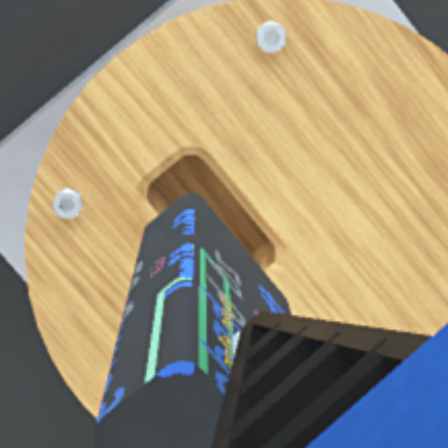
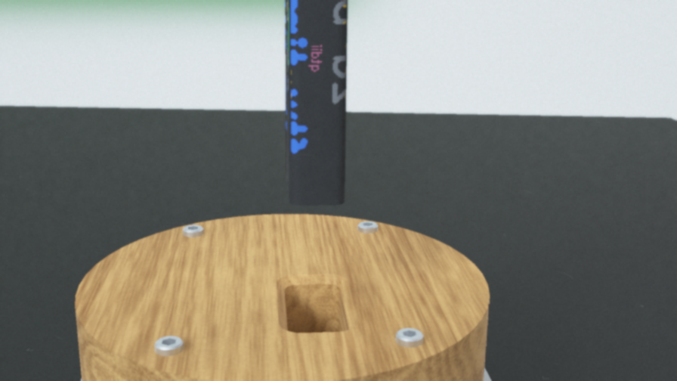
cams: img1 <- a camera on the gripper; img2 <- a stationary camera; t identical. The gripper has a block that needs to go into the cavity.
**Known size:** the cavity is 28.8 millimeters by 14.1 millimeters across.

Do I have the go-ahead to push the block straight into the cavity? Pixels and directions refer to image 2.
Yes. It's lined up and straight, so guide it straight in.

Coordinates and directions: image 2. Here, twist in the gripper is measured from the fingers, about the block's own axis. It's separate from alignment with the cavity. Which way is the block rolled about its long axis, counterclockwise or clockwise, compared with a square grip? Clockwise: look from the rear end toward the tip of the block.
Clockwise

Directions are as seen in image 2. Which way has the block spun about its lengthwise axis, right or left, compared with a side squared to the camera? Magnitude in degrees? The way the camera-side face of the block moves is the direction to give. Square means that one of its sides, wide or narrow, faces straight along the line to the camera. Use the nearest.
3.9 degrees right
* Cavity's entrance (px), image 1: [211, 226]
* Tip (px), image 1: [216, 270]
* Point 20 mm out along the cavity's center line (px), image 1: [213, 256]
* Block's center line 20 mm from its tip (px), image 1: [218, 312]
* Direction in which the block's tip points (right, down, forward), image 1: [0.00, -0.17, 0.99]
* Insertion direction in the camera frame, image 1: [0.00, -0.17, 0.99]
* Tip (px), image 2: [313, 186]
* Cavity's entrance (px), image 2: [315, 301]
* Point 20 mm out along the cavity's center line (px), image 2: [315, 222]
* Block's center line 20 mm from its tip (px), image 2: [314, 101]
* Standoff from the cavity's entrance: 28.7 mm
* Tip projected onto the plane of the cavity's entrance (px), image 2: [313, 301]
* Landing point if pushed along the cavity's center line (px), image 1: [213, 225]

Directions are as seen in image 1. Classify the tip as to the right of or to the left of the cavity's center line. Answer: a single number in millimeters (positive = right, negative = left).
0.4

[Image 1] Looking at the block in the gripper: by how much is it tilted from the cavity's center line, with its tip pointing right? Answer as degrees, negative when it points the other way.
0.2
